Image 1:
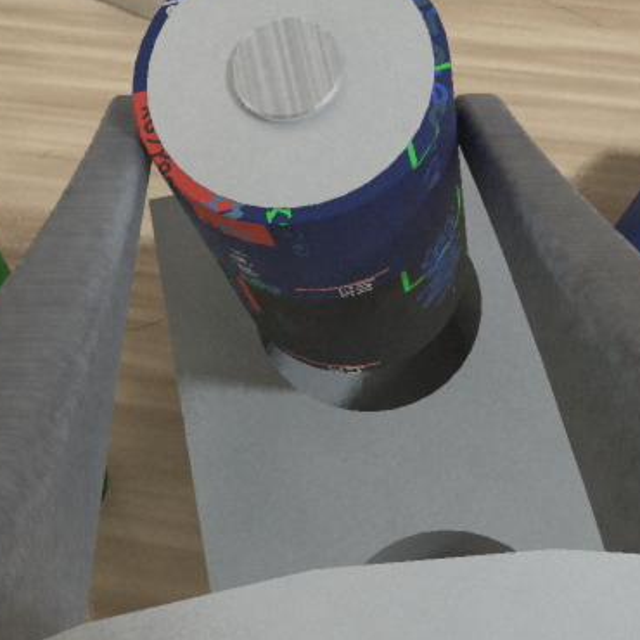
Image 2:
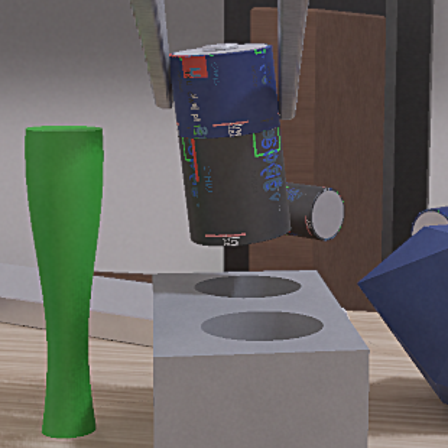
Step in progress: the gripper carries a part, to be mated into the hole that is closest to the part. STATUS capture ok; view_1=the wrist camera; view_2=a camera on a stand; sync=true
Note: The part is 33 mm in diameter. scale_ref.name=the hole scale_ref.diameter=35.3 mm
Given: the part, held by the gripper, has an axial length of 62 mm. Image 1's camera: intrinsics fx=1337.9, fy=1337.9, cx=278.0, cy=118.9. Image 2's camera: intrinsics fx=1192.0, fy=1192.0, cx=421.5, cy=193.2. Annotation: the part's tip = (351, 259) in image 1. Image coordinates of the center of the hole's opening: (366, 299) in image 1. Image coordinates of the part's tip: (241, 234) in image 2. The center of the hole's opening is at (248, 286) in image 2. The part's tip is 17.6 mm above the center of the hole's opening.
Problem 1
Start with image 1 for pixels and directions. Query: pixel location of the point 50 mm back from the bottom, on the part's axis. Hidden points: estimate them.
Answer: (303, 115)
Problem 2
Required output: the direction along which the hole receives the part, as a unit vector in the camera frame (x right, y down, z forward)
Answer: [0.05, 0.48, 0.88]
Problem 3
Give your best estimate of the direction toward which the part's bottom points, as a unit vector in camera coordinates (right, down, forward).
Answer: [0.16, 0.41, 0.90]
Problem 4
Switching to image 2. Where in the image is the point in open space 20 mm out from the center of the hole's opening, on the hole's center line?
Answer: (248, 226)
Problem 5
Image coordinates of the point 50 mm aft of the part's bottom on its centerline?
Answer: (224, 83)
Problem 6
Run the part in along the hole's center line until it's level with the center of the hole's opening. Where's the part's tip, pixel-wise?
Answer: (240, 286)
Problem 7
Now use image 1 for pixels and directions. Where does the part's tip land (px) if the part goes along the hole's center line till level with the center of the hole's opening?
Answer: (352, 303)
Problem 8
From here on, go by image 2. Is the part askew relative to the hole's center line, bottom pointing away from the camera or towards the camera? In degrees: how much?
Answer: away, 3.3 degrees
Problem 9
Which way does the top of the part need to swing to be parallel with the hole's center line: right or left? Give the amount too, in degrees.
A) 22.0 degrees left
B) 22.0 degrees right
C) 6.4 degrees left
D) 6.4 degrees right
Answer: D
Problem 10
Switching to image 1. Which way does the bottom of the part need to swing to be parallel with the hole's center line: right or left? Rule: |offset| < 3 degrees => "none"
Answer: left
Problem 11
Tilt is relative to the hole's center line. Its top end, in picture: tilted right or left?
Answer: left
